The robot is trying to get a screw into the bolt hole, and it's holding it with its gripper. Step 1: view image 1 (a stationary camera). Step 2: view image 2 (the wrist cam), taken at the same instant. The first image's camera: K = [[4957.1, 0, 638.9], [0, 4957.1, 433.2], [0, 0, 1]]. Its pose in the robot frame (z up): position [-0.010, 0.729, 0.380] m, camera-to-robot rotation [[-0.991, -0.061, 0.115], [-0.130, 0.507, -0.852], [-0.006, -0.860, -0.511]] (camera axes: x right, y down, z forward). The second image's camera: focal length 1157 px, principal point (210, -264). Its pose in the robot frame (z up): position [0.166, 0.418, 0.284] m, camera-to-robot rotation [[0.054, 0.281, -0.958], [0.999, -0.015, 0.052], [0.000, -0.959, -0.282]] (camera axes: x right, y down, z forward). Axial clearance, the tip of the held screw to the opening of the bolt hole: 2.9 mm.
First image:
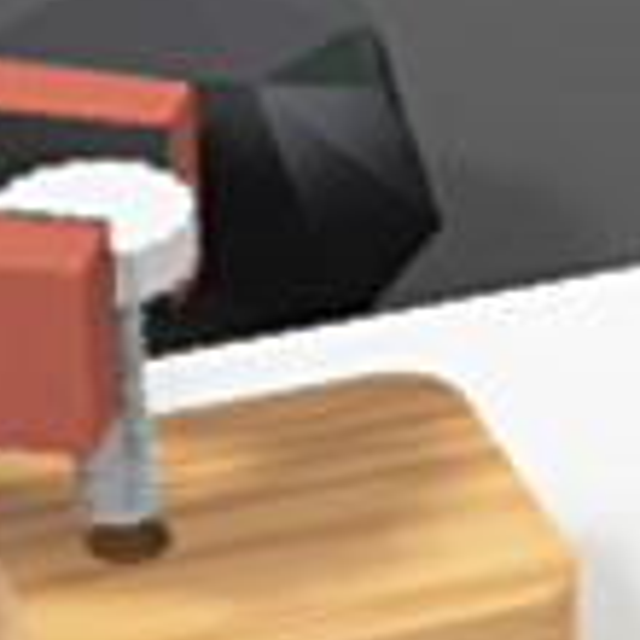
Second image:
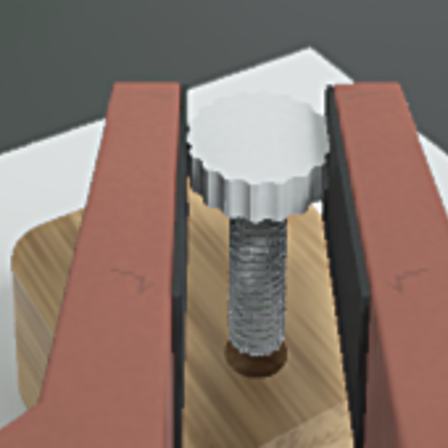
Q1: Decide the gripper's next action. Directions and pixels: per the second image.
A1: Shift the screw 0.06 cm further from the camera. Then push it straight in.
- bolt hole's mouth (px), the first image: (128, 540)
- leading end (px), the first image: (118, 505)
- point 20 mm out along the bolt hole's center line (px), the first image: (112, 301)
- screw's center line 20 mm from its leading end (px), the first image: (94, 264)
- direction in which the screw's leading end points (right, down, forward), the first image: [0.03, 0.86, 0.51]
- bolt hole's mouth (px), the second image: (256, 353)
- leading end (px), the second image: (256, 334)
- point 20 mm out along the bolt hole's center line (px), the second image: (258, 190)
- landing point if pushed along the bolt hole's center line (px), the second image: (256, 357)
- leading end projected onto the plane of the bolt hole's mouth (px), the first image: (120, 539)

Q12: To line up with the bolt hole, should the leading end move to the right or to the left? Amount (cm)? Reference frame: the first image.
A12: right, 0.06 cm
